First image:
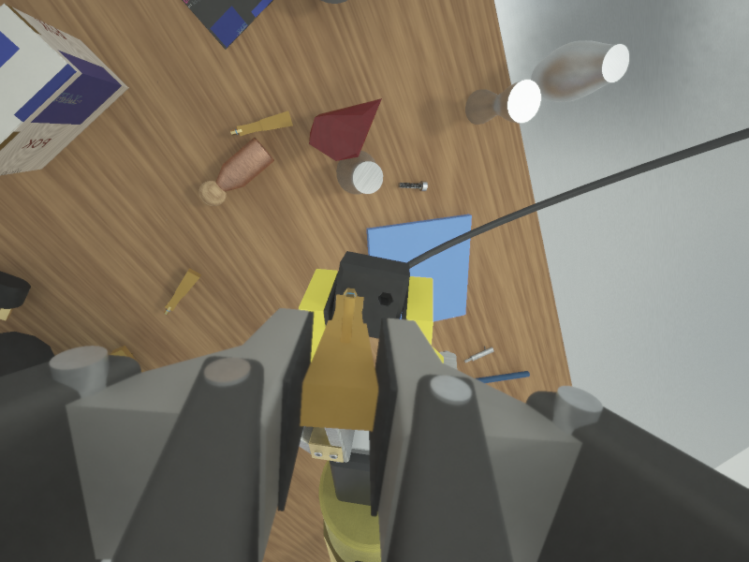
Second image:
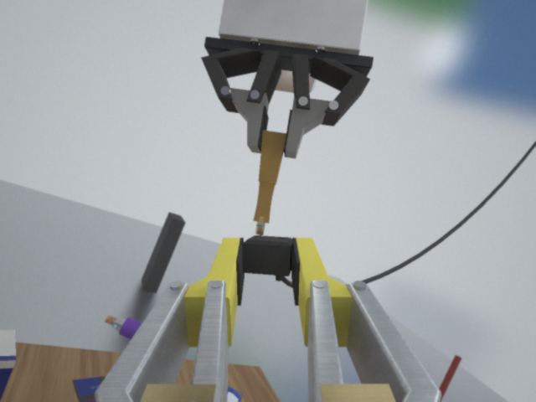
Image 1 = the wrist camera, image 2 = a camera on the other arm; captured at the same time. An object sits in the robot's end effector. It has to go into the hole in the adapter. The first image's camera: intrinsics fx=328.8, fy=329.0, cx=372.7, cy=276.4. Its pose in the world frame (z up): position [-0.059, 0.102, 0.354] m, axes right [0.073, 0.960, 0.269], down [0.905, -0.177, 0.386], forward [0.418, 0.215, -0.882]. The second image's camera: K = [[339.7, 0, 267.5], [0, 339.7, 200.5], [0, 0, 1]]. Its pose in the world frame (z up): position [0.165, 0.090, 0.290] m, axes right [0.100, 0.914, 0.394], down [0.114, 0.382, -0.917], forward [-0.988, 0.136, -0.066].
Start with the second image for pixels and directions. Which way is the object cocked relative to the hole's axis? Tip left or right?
Left
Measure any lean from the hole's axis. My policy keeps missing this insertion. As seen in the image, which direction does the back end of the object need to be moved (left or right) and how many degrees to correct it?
Left, 6 degrees
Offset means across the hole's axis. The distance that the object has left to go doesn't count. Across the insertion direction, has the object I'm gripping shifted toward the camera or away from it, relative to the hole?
It has shifted away from the camera.
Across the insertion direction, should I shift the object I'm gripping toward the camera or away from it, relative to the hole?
I should shift it toward the camera.
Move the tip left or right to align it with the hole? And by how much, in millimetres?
11.4 mm right
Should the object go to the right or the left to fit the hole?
It should go to the right.
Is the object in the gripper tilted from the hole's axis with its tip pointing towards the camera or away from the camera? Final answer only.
Towards
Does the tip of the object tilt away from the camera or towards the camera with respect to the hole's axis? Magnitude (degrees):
2 degrees towards
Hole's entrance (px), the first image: (385, 299)
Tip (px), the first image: (350, 293)
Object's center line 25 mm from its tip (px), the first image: (346, 328)
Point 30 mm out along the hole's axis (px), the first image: (379, 348)
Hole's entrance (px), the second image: (280, 238)
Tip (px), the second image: (259, 234)
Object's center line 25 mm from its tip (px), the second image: (266, 187)
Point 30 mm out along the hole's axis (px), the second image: (283, 180)
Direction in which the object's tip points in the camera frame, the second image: [-0.16, 0.99, -0.02]
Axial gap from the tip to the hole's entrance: 1.2 mm
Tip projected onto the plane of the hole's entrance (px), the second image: (259, 236)
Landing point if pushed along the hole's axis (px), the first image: (350, 292)
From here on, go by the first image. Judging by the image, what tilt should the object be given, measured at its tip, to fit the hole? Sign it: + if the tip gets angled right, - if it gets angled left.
6°
